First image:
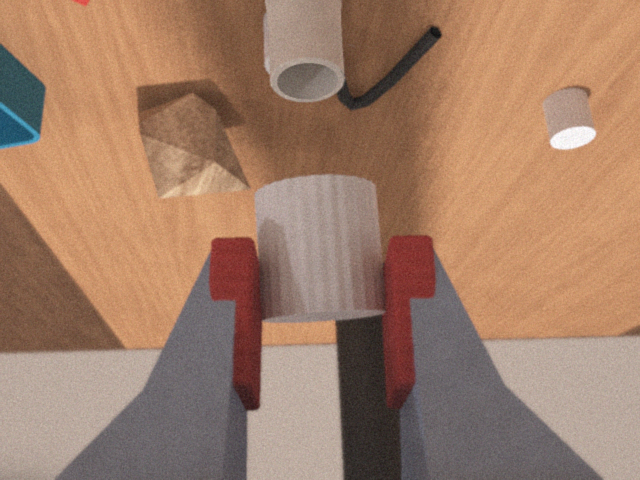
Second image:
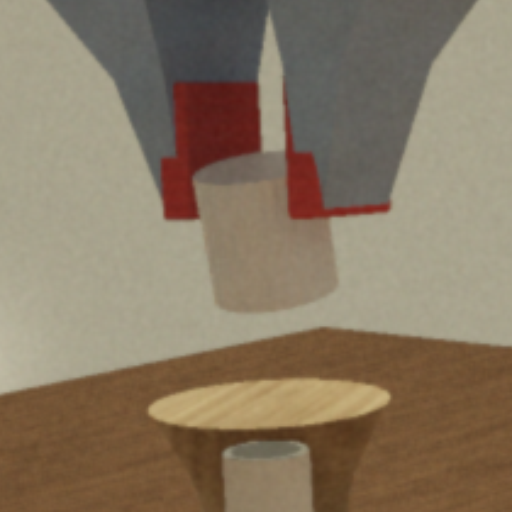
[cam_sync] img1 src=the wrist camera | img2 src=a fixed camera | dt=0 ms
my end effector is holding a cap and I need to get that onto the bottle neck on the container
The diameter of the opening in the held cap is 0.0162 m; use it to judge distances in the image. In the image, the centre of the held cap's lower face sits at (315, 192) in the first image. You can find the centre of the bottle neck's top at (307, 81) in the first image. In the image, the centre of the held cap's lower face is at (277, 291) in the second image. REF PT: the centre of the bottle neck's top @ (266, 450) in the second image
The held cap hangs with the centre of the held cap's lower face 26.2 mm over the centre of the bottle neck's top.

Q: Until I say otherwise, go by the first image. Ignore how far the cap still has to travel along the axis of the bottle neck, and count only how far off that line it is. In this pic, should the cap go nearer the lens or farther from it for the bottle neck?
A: Farther
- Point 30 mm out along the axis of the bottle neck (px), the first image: (314, 222)
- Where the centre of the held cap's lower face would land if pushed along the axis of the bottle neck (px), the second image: (285, 444)
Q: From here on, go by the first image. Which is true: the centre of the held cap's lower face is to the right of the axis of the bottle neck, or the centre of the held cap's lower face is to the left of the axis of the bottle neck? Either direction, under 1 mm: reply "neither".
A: neither
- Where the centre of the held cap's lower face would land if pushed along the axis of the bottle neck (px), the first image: (308, 67)
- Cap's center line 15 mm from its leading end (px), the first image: (321, 277)
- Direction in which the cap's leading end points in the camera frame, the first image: [-0.07, -0.98, 0.18]
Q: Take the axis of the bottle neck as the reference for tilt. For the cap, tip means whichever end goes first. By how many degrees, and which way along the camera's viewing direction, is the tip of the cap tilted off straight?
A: 11° toward the camera
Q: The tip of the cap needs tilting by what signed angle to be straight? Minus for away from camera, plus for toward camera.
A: -11°
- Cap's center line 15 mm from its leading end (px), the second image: (262, 206)
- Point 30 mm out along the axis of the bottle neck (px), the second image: (256, 273)
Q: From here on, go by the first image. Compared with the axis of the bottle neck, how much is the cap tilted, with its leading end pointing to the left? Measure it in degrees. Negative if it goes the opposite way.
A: 1
